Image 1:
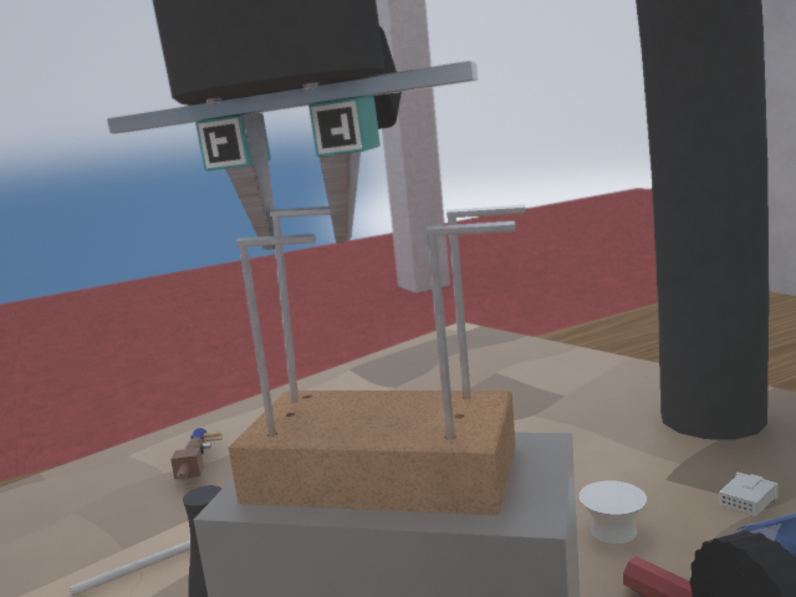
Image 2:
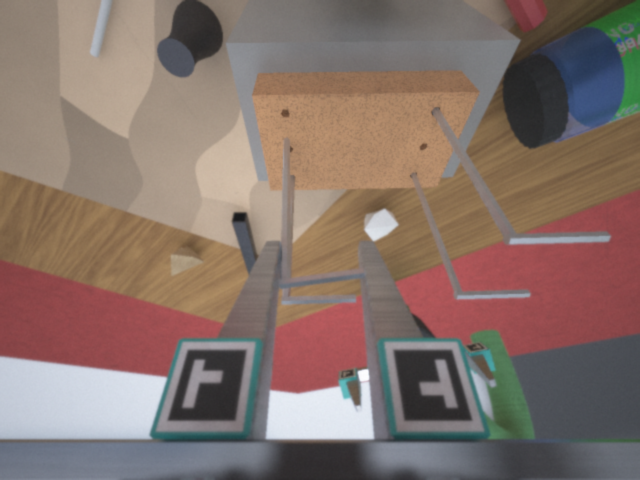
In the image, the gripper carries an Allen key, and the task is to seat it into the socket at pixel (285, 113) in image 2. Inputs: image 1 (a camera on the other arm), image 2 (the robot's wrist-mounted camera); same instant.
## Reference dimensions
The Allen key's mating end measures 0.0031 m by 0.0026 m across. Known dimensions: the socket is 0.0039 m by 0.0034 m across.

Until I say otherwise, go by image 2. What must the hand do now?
Tilt the Allen key's rear end 2.1° left, pivoting on its tip. Twist it 8.4° clockwise, as seen from its rear end. Shift the Allen key 2 mm left and 11 mm to the near side. Then guide it straight in.
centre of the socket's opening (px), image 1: [307, 396]
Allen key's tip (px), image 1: [295, 402]
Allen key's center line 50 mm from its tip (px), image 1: [281, 274]
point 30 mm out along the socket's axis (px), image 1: [296, 324]
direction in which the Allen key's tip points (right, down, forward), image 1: [0.06, 0.97, 0.25]
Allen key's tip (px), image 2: [286, 140]
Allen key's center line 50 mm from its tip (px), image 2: [285, 224]
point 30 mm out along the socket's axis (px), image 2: [281, 156]
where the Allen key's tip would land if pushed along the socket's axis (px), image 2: [287, 137]
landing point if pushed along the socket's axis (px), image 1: [295, 407]
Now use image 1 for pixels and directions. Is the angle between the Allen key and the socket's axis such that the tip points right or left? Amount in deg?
left, 2.1°
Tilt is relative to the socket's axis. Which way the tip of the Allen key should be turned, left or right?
It should be turned to the right.
